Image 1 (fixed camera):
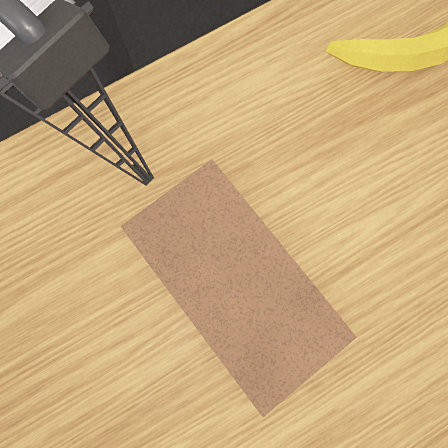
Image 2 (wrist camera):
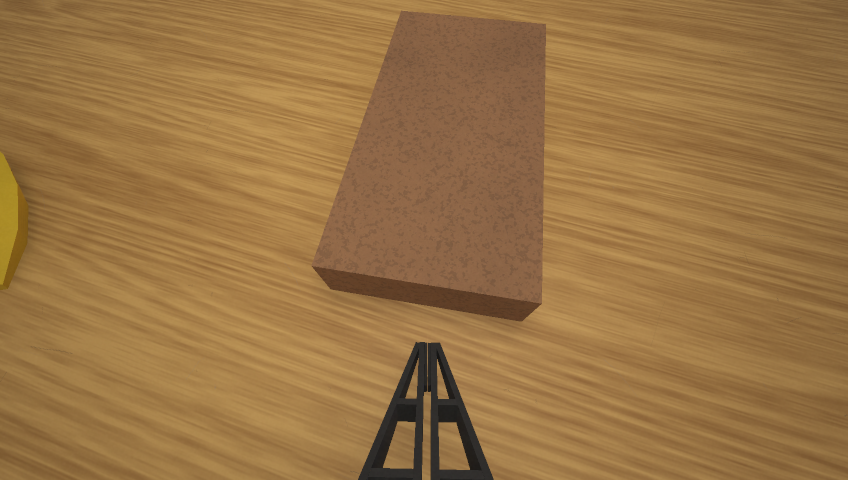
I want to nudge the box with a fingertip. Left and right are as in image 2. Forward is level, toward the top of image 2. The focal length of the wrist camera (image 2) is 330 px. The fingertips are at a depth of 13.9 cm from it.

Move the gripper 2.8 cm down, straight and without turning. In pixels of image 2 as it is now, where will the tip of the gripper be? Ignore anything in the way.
(427, 355)

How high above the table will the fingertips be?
-1.2 cm

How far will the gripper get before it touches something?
About 1.6 cm
